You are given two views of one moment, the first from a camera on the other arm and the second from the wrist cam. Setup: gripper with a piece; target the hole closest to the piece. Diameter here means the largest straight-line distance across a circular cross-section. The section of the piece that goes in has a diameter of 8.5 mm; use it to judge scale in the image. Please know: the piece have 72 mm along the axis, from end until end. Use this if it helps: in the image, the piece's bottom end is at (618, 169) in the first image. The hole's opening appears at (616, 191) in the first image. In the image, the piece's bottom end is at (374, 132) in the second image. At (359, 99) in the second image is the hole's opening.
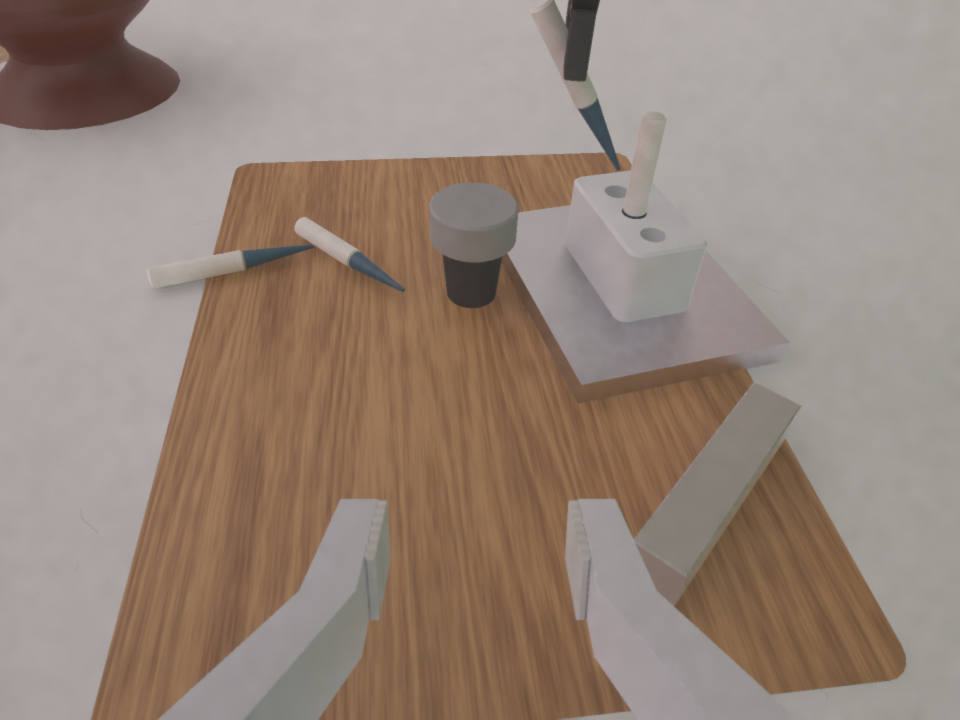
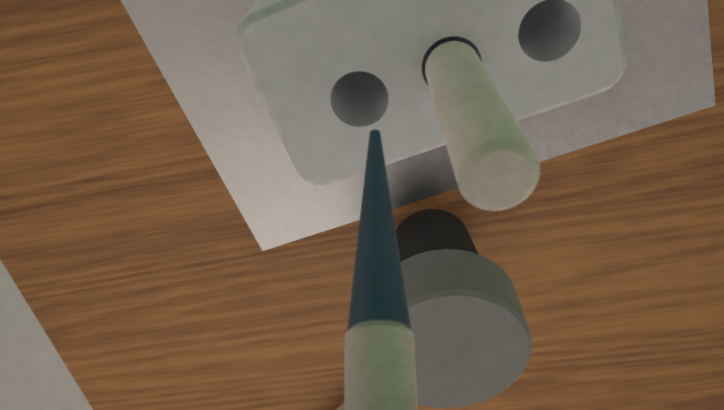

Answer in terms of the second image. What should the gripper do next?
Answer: Tilt the piece's back end 31.5° nearer to the camera, pivoting on its tip. Shift the piece 0.25 cm to the left and 0.13 cm nearer to the camera. Then push it straight in.
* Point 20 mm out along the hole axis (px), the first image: (624, 147)
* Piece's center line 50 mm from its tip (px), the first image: (567, 60)
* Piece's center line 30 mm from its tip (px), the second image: (378, 316)
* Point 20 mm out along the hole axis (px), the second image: (358, 148)
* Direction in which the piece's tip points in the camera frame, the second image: [-0.01, -0.88, 0.47]
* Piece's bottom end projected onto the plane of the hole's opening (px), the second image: (373, 106)
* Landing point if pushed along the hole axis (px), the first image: (614, 194)
